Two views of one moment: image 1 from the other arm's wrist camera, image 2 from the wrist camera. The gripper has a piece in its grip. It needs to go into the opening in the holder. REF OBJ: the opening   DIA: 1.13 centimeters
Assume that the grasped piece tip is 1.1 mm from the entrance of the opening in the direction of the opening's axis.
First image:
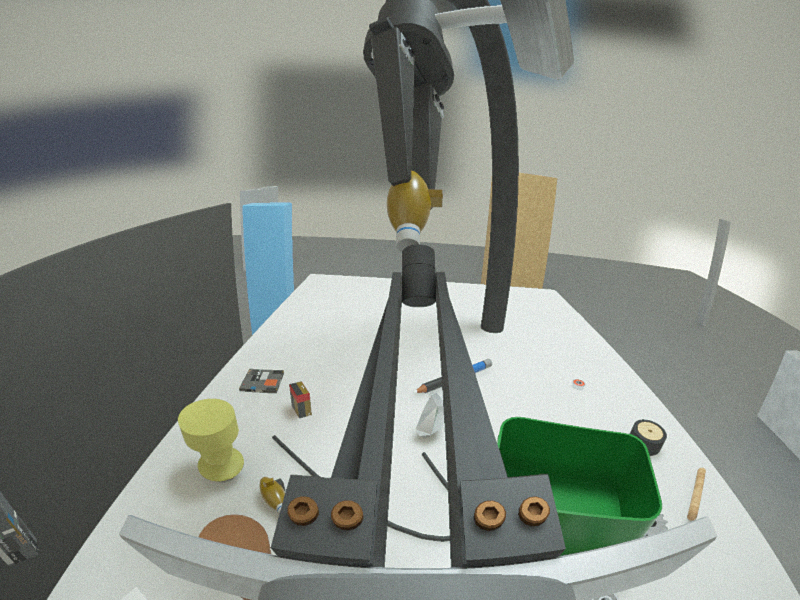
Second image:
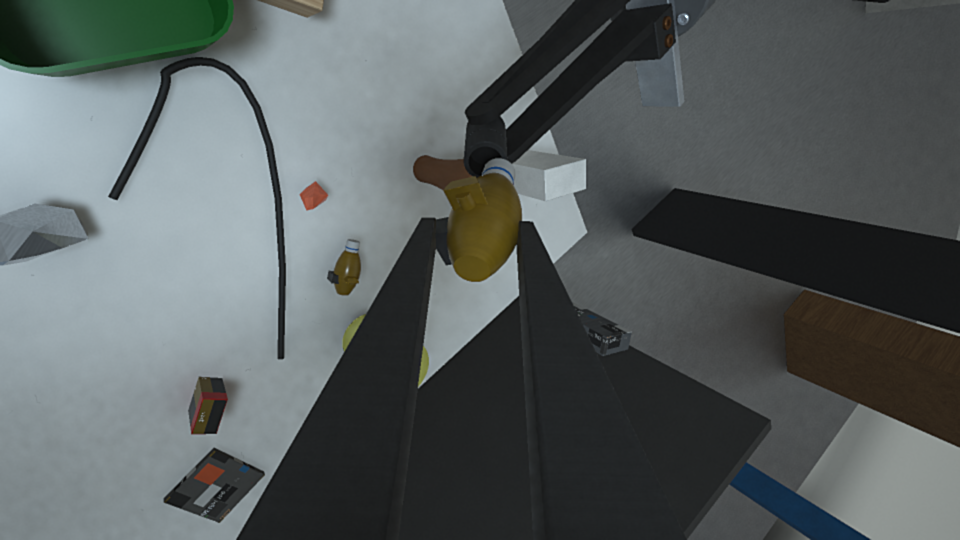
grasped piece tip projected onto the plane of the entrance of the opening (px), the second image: (499, 169)
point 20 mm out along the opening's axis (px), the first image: (417, 214)

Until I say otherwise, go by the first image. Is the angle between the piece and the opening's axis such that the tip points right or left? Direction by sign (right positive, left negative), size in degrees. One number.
-1
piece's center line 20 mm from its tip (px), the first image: (408, 213)
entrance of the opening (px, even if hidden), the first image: (418, 251)

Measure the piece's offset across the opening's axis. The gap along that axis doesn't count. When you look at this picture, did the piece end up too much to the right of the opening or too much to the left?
left

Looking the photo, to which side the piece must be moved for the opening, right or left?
Right
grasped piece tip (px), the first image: (408, 246)

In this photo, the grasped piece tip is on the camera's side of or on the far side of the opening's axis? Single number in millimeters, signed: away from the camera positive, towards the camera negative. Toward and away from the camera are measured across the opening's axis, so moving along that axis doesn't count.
-3
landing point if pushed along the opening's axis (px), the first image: (408, 248)
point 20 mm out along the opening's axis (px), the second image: (484, 195)

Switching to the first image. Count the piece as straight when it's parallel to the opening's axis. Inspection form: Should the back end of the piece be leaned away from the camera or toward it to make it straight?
The back end should be leaned 11° toward the camera.

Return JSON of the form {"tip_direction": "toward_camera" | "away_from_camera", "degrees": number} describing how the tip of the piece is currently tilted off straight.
{"tip_direction": "toward_camera", "degrees": 11}
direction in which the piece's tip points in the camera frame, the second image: [0.19, -0.71, 0.68]
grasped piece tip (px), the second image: (499, 171)
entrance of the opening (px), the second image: (485, 162)

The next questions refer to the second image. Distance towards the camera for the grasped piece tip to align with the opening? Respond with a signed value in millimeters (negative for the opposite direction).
3
